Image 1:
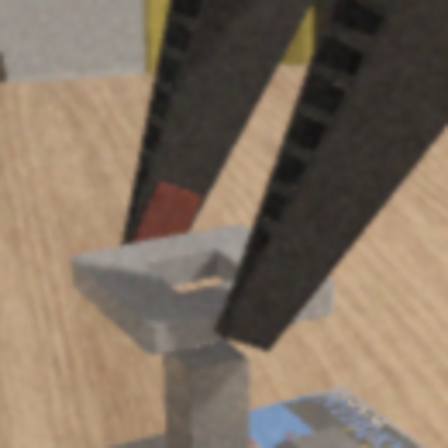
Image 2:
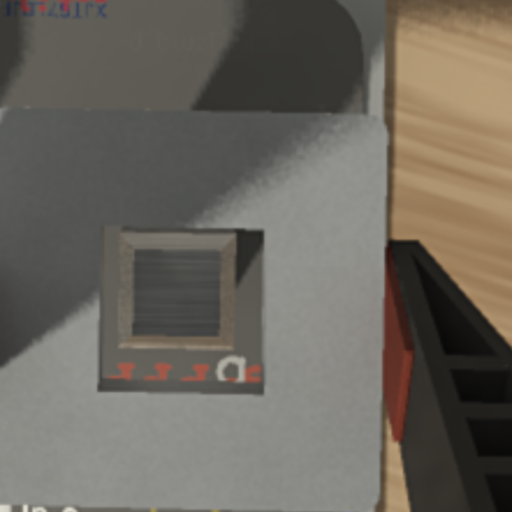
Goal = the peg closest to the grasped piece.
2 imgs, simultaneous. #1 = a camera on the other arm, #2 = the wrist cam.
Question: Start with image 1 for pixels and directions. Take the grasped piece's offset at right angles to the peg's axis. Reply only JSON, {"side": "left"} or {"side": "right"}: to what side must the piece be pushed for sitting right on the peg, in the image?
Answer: {"side": "right"}
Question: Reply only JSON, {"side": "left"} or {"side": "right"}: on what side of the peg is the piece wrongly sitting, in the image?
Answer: {"side": "left"}
